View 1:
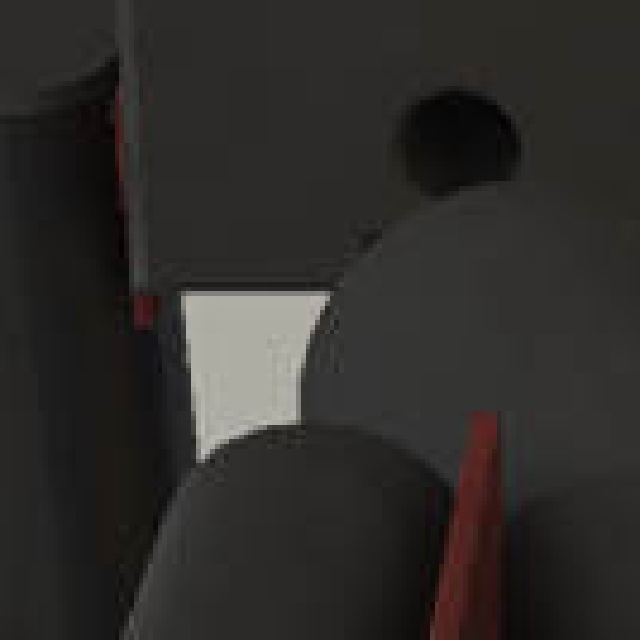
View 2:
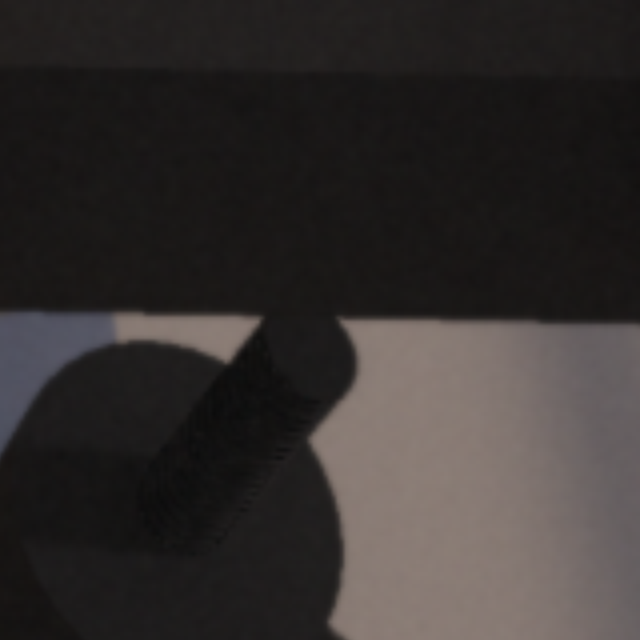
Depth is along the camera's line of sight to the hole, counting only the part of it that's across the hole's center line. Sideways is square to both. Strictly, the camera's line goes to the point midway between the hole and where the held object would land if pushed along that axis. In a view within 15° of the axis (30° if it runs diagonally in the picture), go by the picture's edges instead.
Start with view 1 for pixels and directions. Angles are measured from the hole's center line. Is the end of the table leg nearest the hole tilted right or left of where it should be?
left
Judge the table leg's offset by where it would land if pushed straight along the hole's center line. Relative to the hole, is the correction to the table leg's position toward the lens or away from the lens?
Toward the lens
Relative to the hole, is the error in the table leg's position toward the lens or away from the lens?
Away from the lens
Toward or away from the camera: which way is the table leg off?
Away from the camera
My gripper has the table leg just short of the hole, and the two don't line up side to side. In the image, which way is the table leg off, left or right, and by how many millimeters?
Left, 1 mm
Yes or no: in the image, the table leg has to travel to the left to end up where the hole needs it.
No
